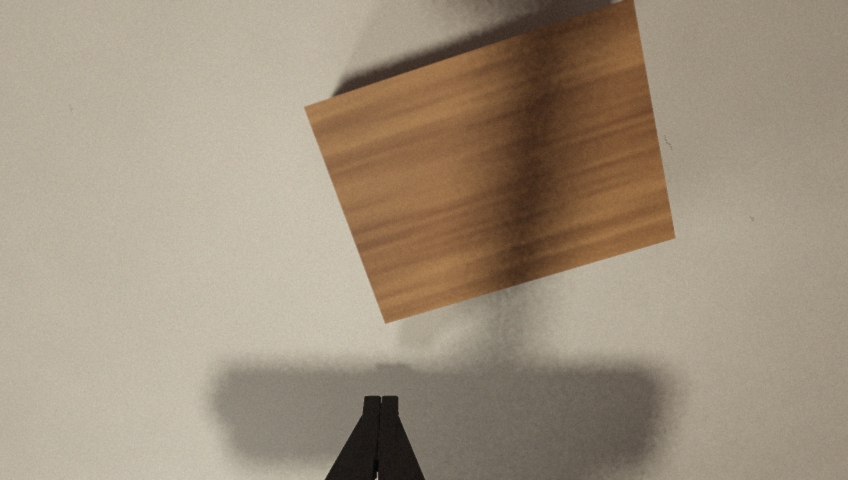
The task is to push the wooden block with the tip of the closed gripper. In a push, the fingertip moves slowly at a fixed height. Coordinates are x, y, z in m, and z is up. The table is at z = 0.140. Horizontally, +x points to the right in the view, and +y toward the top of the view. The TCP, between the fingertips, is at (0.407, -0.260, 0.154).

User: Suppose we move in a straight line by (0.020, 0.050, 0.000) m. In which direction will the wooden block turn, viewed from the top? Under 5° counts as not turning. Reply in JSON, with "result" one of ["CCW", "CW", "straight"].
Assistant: {"result": "CW"}

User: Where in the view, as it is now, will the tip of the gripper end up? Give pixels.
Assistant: (452, 243)
